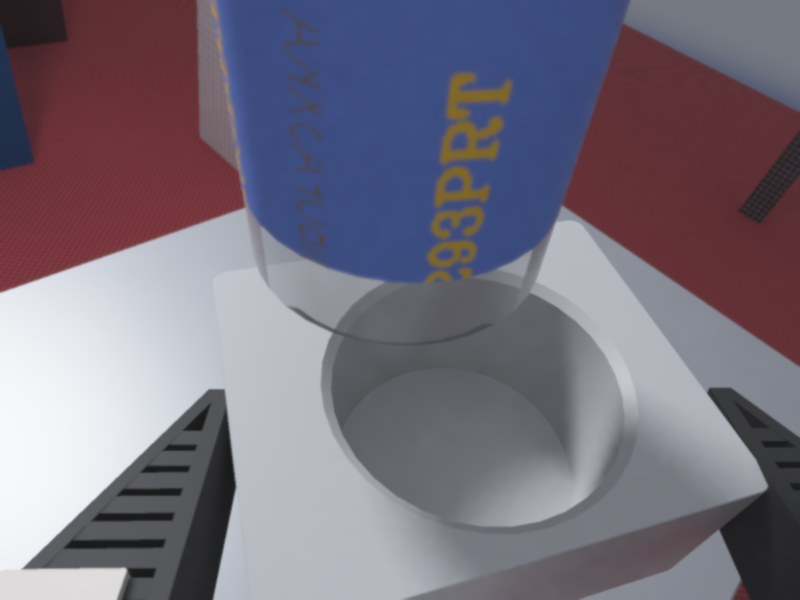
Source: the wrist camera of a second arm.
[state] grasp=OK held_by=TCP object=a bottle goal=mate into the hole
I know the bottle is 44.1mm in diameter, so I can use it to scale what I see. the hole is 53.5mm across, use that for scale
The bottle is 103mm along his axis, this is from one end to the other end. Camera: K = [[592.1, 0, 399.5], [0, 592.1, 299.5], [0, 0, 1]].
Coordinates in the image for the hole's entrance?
x=479, y=376

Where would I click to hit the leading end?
x=397, y=242

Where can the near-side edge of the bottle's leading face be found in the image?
x=369, y=339

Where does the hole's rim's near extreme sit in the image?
x=462, y=518

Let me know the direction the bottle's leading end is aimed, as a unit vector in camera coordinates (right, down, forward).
[-0.06, 0.67, 0.74]

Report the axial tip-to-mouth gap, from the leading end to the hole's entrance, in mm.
25.1

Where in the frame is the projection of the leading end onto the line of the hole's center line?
x=507, y=280

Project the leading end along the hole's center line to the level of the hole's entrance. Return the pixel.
x=388, y=341

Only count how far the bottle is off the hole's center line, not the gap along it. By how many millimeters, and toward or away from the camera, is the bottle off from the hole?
4.0 mm away from the camera.

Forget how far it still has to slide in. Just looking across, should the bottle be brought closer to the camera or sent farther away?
closer

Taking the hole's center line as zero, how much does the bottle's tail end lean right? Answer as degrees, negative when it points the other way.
0

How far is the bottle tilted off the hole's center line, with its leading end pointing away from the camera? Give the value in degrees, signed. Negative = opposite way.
0
